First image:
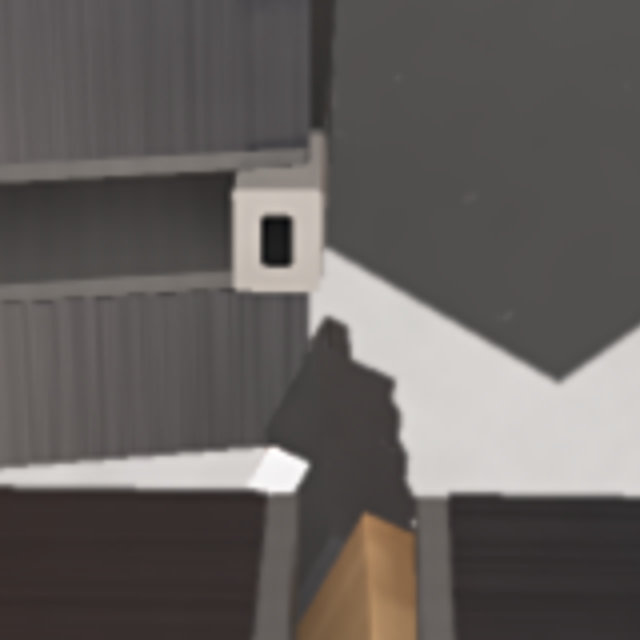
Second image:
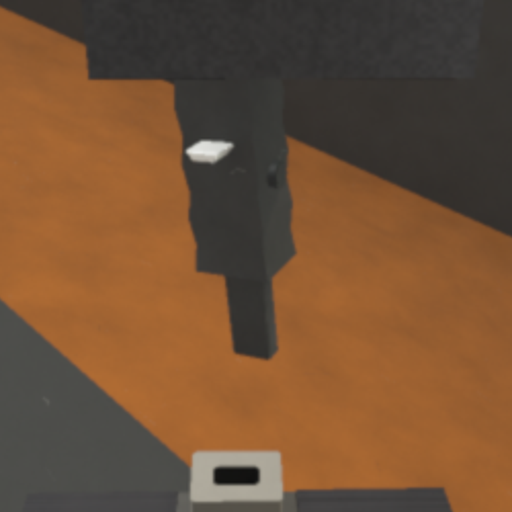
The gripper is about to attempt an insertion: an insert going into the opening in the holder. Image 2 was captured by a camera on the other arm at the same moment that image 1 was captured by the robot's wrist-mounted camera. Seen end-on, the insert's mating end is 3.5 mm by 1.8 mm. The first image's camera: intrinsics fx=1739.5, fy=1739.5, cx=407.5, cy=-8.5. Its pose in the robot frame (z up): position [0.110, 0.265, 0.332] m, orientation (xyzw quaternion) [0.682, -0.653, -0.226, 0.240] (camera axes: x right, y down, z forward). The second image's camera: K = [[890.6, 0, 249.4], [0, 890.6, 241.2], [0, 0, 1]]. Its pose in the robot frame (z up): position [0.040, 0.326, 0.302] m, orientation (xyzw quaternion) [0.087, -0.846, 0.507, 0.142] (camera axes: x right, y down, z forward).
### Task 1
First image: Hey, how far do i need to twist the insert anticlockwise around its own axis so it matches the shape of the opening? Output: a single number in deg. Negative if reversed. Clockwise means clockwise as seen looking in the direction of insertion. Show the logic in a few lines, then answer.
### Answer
Across its tip, its midline runs from (311, 336) to (337, 348)
Matched to the opening, that would run from (309, 342) to (339, 342)
So it's rolled about 27° clockwise
Answer: 27
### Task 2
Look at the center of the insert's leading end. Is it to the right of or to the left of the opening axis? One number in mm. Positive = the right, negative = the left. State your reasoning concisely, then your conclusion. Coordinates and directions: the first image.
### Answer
Tip at (324, 342), opening at (277, 241)
Gap along the axis ≈ 10.1 mm
Pushed straight in, it lands at (329, 264)
Its miss has a component of 54.1 px to the right
Scale that way ≈ 14.93 px/mm
Offset = 54.1 / 14.93 = 3.6 mm
Answer: 3.6
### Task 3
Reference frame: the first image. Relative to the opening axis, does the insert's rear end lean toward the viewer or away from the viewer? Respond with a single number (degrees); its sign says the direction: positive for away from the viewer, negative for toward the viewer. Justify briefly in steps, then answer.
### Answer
Tip at (324, 342)
20 mm back along its center line: (339, 516)
If it were straight, that would be at (312, 546)
The difference has a component of 31.2 px toward the viewer
At about 16.62 px/mm, that's 31.2 / 16.62 = 1.9 mm
Its rear end leans asin(1.9 / 20) = 5° that way, so its tip points away from the viewer
Answer: -5
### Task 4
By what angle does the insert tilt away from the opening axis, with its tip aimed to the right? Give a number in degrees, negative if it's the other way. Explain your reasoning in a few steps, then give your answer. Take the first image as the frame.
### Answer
Tip at (324, 342)
20 mm back along its center line: (339, 516)
If it were straight, that would be at (312, 546)
The difference has a component of 24.3 px to the right
At about 19.71 px/mm, that's 24.3 / 19.71 = 1.2 mm
Its rear end leans asin(1.2 / 20) = 3° that way, so its tip points to the left
Answer: -3
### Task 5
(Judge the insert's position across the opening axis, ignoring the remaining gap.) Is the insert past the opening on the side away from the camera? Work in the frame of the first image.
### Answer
Yes
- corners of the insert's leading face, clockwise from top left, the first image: (325, 312), (351, 325), (324, 372), (298, 360)
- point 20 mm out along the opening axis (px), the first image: (256, 406)
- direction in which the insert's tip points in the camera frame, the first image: [-0.08, -0.24, 0.97]
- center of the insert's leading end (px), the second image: (255, 351)
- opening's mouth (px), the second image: (236, 475)
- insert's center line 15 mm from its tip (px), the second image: (238, 180)
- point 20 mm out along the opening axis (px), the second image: (234, 269)
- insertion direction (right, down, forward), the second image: [0.00, 0.88, 0.48]
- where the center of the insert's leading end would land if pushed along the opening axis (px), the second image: (255, 446)
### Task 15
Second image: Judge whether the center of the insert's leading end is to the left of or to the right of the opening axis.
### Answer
right
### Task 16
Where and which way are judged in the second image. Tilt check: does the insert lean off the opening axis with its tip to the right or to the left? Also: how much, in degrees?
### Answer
5 degrees right
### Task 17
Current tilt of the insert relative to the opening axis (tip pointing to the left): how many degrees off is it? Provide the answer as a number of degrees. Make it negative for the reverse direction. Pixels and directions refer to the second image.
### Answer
-5
